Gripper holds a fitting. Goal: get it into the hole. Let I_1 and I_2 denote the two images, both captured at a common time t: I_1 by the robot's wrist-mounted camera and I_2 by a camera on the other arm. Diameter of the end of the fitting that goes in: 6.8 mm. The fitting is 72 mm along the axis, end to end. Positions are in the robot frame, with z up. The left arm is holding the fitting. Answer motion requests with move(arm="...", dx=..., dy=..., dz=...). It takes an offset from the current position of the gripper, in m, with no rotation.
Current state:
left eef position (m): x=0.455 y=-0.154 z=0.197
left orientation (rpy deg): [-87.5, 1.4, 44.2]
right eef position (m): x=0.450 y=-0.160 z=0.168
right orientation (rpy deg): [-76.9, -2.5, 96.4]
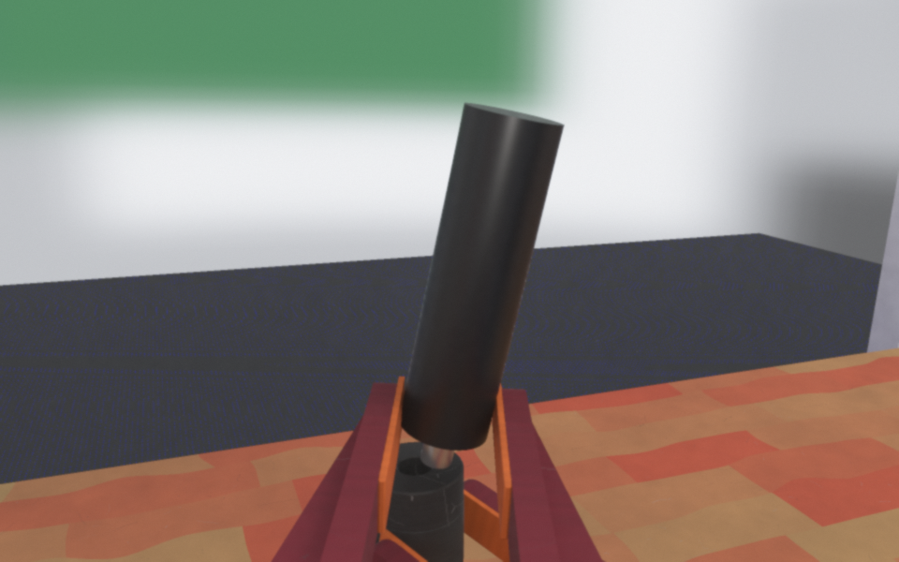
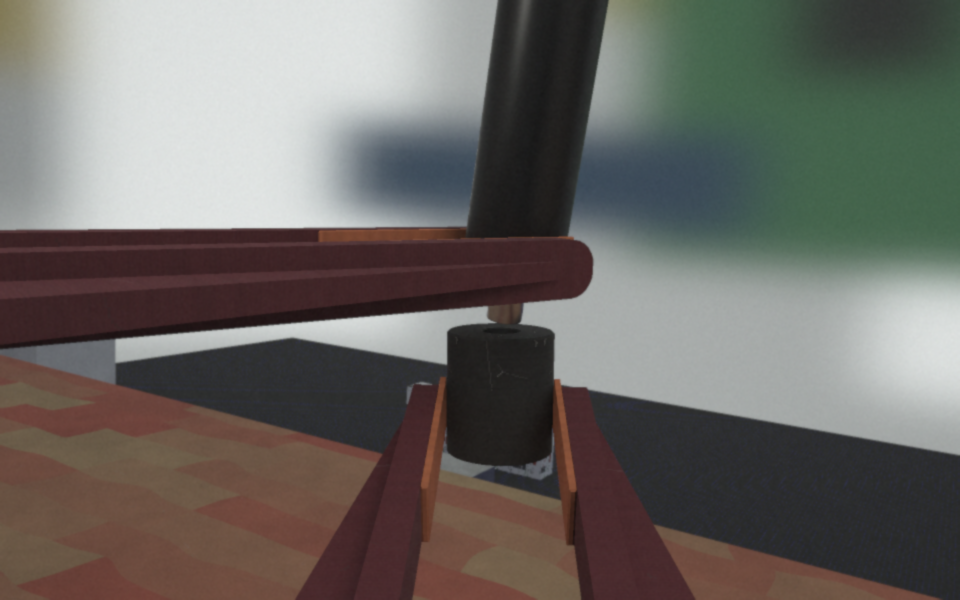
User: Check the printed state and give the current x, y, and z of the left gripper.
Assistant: x=0.455 y=-0.154 z=0.197
